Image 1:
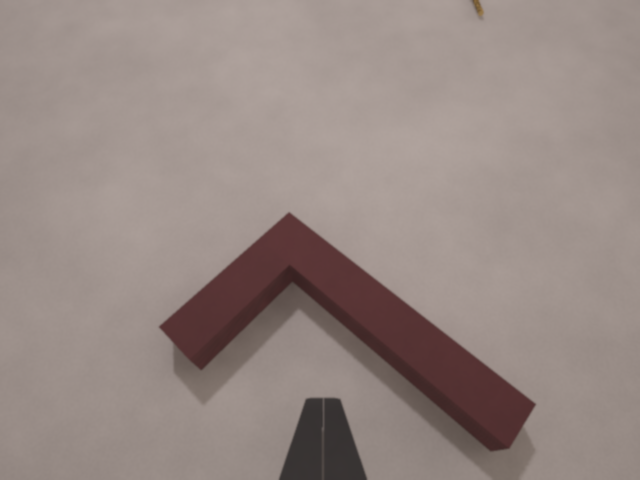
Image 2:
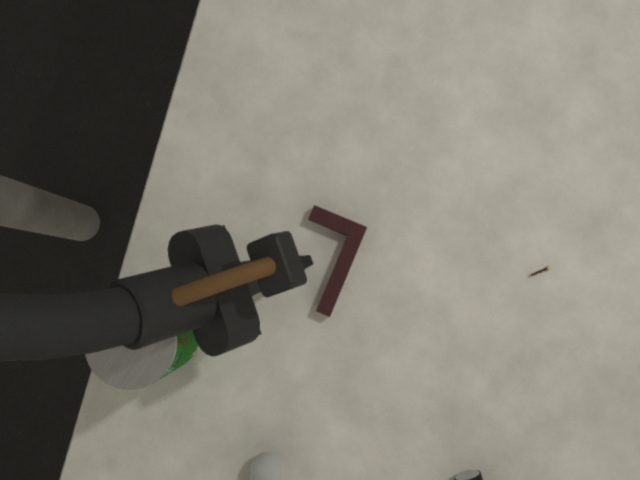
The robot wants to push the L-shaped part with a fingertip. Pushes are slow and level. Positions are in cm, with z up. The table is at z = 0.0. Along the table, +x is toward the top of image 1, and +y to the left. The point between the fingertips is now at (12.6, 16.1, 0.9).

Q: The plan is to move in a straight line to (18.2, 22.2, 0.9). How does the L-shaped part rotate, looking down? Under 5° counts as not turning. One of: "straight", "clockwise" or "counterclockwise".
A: clockwise

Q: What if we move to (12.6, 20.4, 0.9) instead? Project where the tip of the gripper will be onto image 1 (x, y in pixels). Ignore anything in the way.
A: (172, 404)

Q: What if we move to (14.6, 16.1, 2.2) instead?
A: (322, 324)

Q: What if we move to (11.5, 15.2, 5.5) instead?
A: (375, 432)

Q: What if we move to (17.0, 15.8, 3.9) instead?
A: (333, 219)
